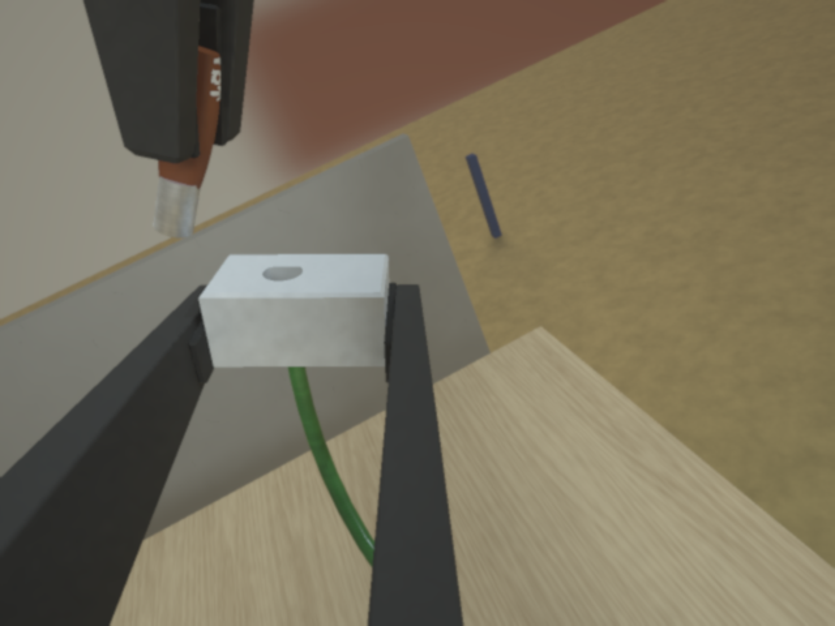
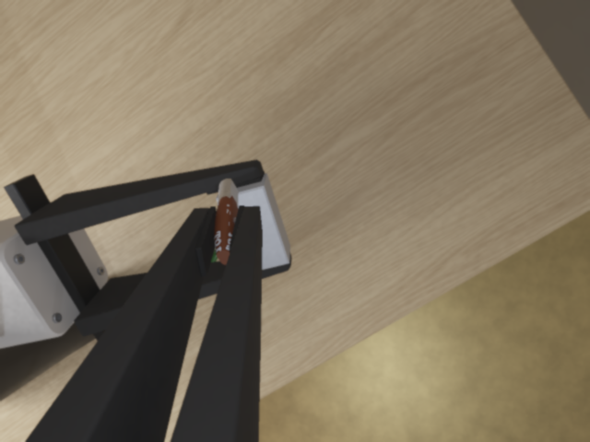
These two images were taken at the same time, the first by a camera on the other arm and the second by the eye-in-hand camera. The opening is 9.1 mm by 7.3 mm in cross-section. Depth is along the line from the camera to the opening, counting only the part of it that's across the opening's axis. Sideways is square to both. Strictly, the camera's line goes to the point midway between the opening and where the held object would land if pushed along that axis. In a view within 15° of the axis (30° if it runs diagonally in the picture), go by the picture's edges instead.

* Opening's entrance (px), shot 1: [282, 272]
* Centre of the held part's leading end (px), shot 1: [173, 229]
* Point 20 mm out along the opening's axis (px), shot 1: [271, 186]
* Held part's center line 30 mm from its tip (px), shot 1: [193, 91]
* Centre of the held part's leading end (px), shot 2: [229, 186]
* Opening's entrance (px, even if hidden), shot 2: [251, 224]
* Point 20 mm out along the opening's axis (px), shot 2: [245, 246]
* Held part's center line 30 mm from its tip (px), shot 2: [226, 240]
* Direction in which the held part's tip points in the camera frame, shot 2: [-0.09, -0.68, 0.73]
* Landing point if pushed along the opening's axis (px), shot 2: [233, 178]
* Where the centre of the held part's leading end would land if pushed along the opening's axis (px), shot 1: [183, 273]
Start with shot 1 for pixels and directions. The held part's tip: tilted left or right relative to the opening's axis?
Left
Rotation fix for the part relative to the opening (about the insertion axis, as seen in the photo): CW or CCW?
CW
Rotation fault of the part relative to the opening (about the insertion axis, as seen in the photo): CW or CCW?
CCW
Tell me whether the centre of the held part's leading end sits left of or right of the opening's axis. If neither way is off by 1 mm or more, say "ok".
Left
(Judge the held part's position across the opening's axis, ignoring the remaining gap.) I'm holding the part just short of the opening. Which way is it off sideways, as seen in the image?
Left.
